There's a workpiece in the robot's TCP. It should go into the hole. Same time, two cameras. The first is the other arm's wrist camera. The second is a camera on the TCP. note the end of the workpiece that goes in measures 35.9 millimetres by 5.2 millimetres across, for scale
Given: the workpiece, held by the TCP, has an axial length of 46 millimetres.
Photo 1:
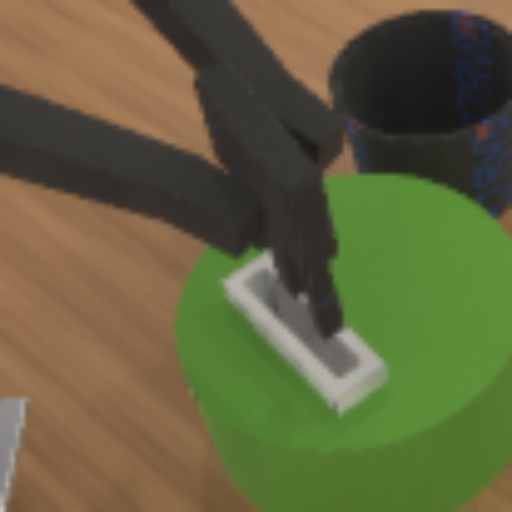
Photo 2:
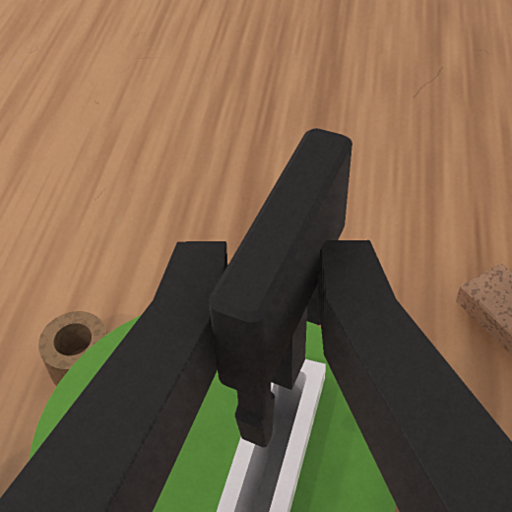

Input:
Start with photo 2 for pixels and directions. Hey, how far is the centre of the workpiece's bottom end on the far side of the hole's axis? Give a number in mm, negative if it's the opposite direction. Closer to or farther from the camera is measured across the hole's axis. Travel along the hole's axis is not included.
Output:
6.0
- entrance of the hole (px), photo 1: (300, 320)
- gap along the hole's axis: 19.4 mm

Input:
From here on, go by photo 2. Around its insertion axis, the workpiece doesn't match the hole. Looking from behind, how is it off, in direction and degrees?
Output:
Clockwise by 7.2°

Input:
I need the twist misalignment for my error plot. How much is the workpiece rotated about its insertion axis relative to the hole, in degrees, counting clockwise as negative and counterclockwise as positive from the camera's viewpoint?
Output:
-7.2°
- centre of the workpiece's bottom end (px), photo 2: (286, 371)

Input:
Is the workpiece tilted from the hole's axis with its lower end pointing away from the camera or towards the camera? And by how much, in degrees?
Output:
0.0°

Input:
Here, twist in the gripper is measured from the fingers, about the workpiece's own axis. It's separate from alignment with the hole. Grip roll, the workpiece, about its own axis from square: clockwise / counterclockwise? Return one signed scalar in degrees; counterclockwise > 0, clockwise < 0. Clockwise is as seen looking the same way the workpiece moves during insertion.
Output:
-23.1
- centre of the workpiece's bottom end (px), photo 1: (297, 284)
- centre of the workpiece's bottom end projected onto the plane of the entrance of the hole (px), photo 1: (313, 341)
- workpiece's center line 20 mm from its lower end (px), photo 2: (286, 312)
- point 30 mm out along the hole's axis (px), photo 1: (275, 229)
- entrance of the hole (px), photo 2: (271, 444)
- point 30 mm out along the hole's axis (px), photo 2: (269, 370)
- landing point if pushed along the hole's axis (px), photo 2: (285, 418)
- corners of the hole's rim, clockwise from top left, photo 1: (241, 282), (265, 266), (363, 362), (338, 379)
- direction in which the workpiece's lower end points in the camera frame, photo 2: [0.06, 0.67, 0.74]
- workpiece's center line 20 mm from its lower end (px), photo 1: (279, 219)

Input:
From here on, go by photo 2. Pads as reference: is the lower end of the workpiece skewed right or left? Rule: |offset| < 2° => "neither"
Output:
neither

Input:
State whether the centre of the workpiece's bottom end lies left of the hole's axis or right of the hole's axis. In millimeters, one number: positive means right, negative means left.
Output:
3.1

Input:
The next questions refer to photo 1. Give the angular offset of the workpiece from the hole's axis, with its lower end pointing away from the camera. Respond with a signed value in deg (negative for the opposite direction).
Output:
0.0

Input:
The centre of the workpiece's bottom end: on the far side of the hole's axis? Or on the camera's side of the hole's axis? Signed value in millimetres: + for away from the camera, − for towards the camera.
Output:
-6.6

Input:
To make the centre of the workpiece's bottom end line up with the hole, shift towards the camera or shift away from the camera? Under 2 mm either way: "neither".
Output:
away
